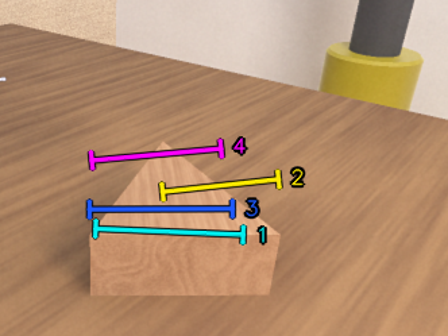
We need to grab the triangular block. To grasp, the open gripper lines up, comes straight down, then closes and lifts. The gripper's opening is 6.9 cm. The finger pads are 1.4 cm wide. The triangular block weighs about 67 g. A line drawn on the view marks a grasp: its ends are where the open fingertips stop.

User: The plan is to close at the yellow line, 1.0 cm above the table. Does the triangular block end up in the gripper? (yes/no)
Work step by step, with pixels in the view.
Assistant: Open fingertips: (162, 191) and (278, 179)
Way in: a finger hits the triangular block at (155, 164).
Answer: no
